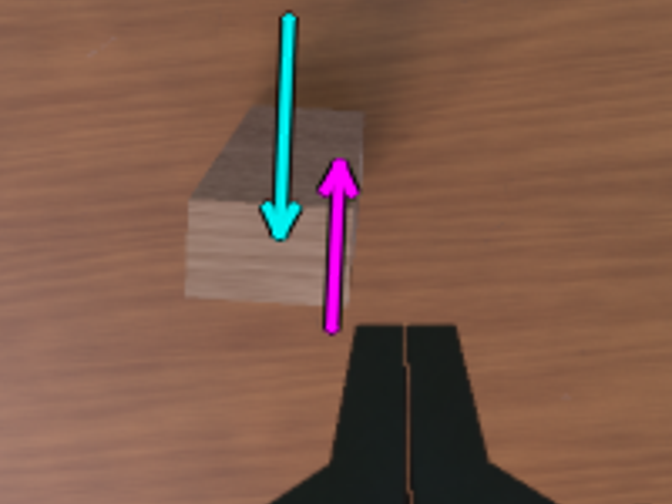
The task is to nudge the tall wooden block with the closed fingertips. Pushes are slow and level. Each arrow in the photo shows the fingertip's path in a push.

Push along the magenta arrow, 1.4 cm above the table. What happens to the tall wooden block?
It slides, and turns counterclockwise by about 20° (seen from above).
